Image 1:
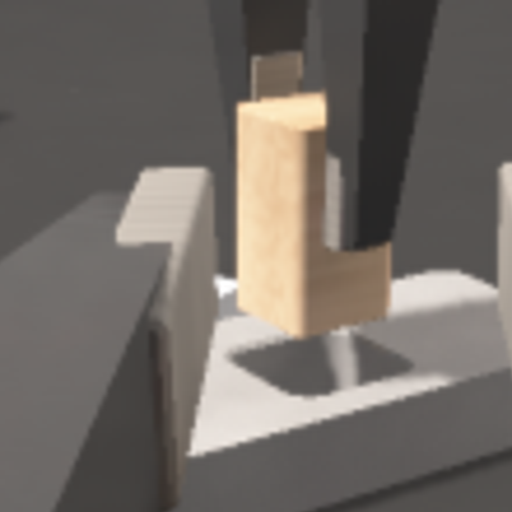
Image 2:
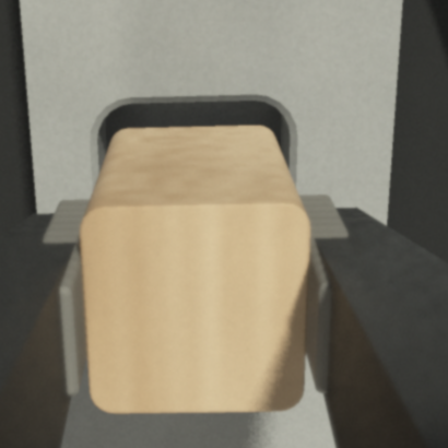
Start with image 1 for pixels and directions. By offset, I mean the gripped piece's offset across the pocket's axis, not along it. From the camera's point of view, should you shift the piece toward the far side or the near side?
The far side
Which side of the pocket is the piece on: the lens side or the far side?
the lens side
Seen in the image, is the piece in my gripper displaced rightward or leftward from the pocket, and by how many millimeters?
Leftward, 1.3 mm
